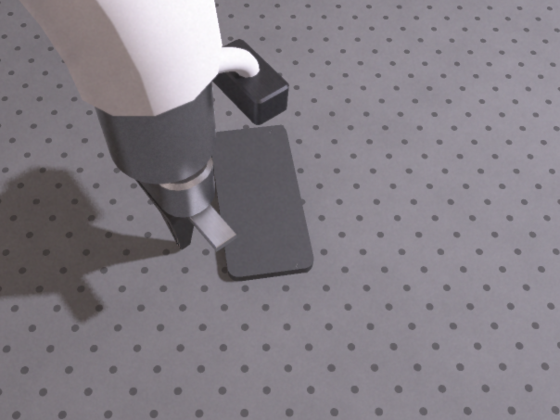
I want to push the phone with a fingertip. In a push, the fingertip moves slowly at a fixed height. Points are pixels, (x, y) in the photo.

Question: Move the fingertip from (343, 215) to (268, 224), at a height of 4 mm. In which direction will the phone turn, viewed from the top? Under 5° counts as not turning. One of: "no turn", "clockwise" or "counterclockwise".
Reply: clockwise
